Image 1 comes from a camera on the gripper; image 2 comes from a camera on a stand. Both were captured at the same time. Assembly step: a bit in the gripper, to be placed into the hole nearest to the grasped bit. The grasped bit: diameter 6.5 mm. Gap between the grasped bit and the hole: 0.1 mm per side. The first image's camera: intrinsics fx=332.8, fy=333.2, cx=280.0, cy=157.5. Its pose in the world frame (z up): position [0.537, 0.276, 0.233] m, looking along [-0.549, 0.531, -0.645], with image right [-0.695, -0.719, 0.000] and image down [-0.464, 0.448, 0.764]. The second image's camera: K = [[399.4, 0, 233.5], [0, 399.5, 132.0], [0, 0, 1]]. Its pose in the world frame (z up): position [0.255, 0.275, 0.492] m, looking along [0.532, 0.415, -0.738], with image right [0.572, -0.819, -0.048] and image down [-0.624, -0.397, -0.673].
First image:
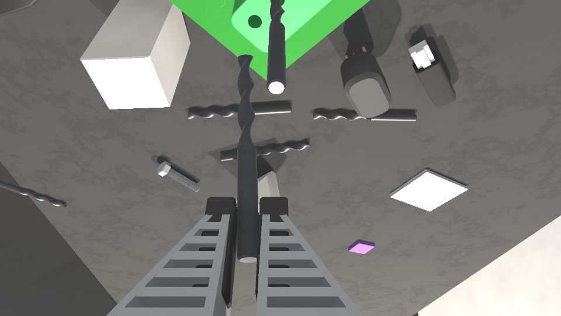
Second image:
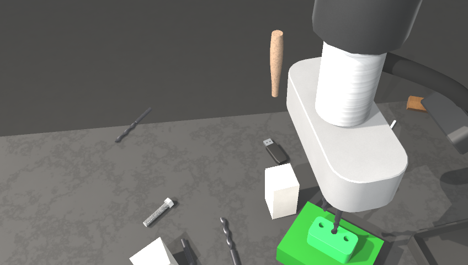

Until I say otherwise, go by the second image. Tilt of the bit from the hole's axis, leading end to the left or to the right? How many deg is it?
right, 3.7°

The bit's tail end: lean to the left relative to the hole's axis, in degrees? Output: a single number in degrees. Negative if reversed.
3.7

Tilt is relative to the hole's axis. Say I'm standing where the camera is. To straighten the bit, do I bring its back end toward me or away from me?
Away

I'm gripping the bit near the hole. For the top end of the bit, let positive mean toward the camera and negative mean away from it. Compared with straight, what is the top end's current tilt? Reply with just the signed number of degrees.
6.7

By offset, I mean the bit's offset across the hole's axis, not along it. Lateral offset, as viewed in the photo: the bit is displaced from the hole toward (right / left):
Left

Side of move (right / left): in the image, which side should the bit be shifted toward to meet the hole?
Right

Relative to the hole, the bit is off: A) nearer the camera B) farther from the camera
B

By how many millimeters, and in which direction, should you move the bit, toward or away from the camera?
2.2 mm toward the camera
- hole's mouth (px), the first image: [254, 21]
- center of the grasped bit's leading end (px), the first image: [245, 57]
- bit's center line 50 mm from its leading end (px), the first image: [247, 155]
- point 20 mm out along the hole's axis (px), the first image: [252, 44]
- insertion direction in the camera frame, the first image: [0.00, -0.76, 0.65]
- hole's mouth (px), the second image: [321, 225]
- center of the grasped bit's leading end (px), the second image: [324, 209]
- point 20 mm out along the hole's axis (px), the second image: [323, 215]
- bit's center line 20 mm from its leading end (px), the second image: [324, 200]
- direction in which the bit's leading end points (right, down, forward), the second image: [0.15, 0.60, 0.79]
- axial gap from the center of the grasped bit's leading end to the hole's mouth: 30.0 mm
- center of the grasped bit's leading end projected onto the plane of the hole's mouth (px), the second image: [321, 223]
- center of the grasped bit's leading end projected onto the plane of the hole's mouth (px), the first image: [249, 21]
